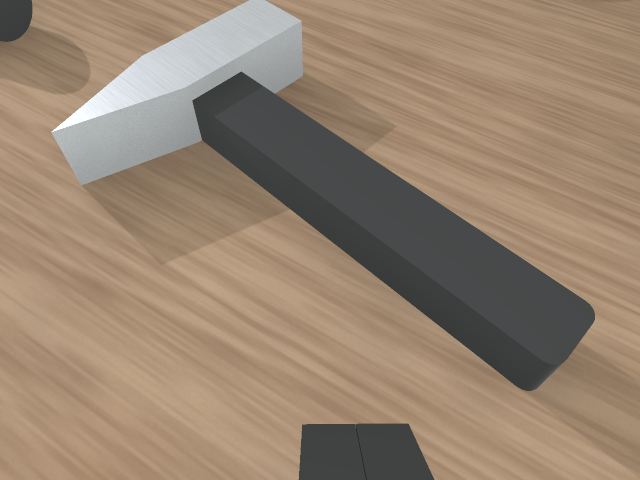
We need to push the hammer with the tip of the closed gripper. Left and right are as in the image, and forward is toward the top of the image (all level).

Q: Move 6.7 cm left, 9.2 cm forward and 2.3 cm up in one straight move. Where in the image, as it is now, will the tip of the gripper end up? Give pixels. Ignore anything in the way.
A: [141, 128]

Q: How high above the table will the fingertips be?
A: 3.5 cm

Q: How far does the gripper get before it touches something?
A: All the way

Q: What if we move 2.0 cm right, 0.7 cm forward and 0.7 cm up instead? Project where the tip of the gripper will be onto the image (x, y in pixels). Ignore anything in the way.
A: [433, 405]
